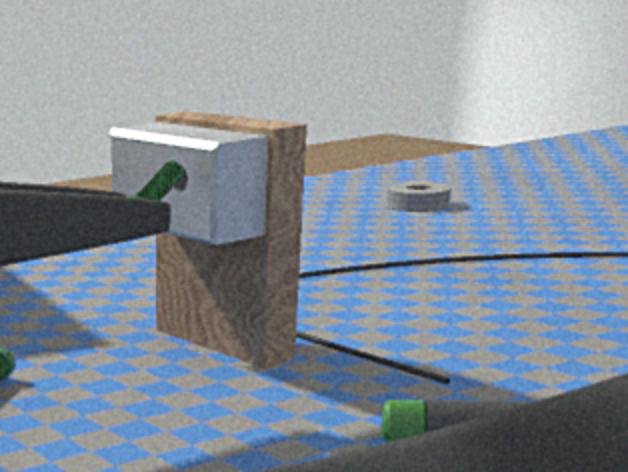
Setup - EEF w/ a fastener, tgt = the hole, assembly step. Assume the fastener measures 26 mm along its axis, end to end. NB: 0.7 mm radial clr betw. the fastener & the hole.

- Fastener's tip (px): (174, 170)
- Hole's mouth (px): (179, 178)
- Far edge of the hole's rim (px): (171, 179)
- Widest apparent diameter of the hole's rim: 28 px
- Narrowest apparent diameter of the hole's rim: 17 px
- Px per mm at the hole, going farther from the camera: 2.2
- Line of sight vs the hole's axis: 52°
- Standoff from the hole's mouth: 5.2 mm
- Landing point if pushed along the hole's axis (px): (189, 167)
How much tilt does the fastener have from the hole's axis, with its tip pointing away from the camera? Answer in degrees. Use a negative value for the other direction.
19
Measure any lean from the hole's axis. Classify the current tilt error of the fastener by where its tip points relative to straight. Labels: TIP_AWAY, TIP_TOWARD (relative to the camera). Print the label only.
TIP_AWAY
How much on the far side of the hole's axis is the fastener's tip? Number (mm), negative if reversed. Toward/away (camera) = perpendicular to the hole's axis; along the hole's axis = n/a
-5.0
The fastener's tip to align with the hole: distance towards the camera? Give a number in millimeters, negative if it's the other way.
-5.0
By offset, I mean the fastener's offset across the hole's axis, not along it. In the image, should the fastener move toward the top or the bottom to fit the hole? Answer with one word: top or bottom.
bottom
